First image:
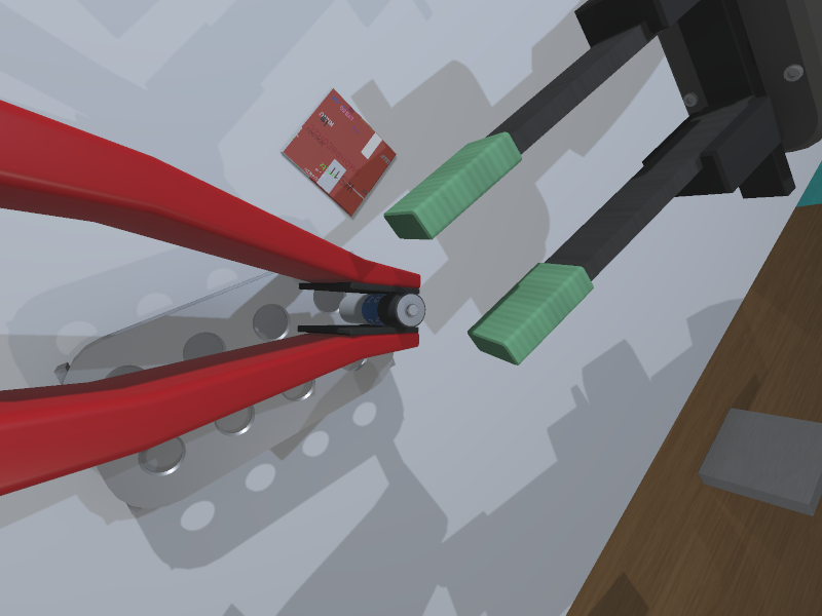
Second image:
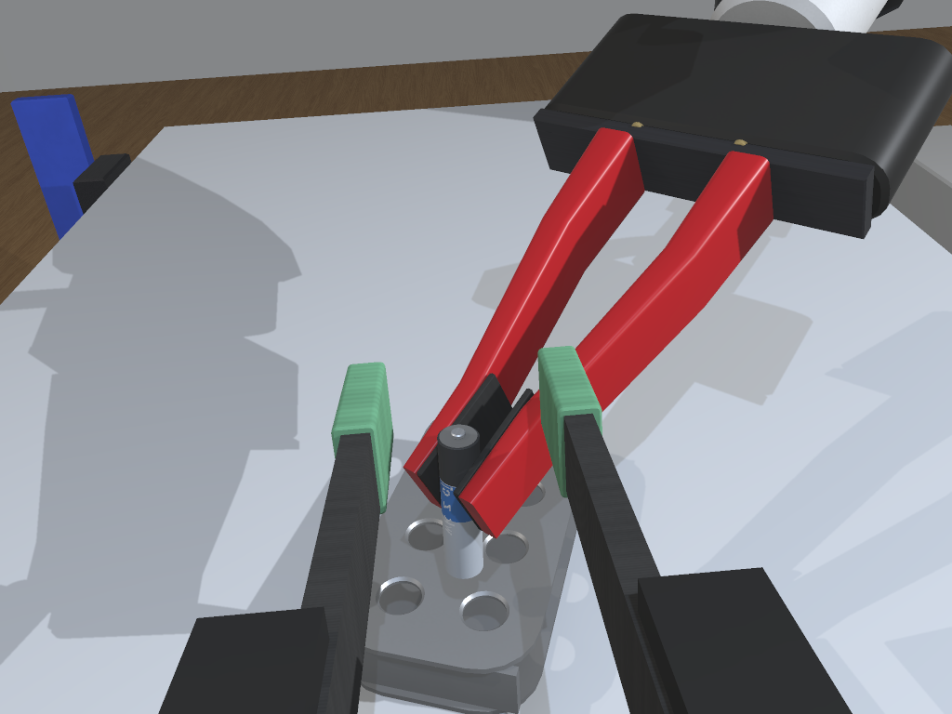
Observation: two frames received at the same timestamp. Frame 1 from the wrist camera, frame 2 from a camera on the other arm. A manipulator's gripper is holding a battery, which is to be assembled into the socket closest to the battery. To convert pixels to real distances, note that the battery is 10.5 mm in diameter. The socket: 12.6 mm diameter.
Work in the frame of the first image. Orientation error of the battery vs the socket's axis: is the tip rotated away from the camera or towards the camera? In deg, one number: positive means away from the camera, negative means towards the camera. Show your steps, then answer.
If it were straight, the battery would be seen about 26° from end-on
It's seen about 23° from end-on
Its back end leans 26 - 23 = 3° towards the camera, so its tip points away from the camera
Answer: 3
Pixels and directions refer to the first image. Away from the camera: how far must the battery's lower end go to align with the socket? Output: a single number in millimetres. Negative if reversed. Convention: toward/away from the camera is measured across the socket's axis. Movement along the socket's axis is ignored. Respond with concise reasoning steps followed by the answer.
The first image: tip at [351, 309], socket at [330, 296]
The second image: tip at [464, 565], socket at [484, 610]
Let g be the gap along the axis, d the offset away from the first image's camera, and s the offset downward in the first image
s ≈ 4.7 mm
In the first image it looks 7.7 mm out along the axis: 0.4 g + 0.92 d - 0.03 s = 7.7
In the second image it looks 12.1 mm out along the axis: 0.65 g - 0.57 d + 0.51 s = 12.1
Solving: g = 16.2 mm, d = 1.5 mm
Answer: -1.5
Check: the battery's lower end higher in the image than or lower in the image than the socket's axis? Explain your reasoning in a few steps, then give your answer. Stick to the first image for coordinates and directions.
Tip at [351, 309], socket at [330, 296]
Gap along the axis ≈ 16.4 mm
Pushed straight in, it lands at [333, 308]
Its miss has a component of 11.8 px down in the image
Scale that way ≈ 2.5 px/mm
Offset = 11.8 / 2.5 = 4.7 mm
Answer: Lower
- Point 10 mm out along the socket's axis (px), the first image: [340, 296]
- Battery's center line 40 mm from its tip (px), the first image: [404, 310]
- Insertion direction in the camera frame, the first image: [-0.54, -0.01, 0.84]
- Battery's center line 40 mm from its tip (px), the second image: [458, 448]
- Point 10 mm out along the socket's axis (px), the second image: [482, 586]
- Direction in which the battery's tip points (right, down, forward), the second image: [0.03, 0.86, 0.51]
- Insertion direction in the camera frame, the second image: [0.06, 0.84, 0.54]
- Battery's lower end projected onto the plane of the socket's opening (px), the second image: [468, 606]
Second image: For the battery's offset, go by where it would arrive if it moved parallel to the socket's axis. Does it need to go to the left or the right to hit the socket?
right
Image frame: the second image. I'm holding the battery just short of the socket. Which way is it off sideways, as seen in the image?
Left.
